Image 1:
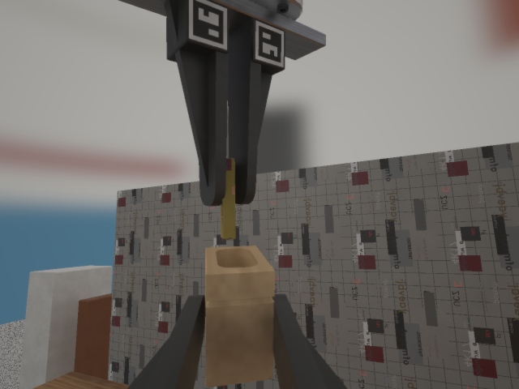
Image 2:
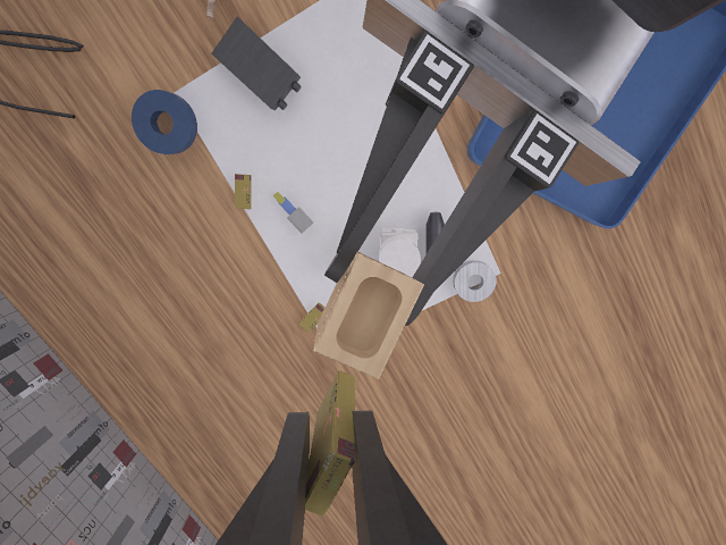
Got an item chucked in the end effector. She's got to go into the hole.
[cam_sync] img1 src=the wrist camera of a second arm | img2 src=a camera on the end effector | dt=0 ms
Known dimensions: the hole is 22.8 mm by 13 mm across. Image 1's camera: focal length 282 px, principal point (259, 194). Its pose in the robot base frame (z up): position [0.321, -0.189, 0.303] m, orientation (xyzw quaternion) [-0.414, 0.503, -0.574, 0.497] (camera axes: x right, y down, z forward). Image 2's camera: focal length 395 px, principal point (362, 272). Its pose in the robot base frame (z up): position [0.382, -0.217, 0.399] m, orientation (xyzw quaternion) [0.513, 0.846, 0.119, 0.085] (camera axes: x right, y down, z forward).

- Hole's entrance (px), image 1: (235, 257)
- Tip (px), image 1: (227, 238)
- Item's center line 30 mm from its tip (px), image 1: (226, 169)
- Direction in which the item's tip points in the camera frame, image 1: [0.03, 1.00, -0.10]
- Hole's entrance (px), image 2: (369, 317)
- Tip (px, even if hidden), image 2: (336, 394)
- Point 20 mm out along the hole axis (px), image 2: (377, 336)
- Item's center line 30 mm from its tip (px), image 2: (328, 473)
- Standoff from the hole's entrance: 1 mm
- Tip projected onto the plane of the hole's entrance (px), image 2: (336, 392)
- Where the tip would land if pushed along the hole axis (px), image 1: (227, 241)
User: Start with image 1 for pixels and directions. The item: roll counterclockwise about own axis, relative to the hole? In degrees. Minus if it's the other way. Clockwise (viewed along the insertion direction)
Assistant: 0.2
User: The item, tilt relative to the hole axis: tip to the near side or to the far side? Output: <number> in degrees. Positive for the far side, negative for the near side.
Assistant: -9.4
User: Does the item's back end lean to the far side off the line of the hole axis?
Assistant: Yes
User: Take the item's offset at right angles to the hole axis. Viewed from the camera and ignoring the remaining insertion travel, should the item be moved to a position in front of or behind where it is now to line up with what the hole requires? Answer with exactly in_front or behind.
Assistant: in_front
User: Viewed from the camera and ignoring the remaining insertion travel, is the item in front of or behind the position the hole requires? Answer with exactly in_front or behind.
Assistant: behind
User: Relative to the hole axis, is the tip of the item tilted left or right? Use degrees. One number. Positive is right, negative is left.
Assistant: 1.2
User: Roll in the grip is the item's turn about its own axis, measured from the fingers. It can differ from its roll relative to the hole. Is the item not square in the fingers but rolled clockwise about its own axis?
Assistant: Yes
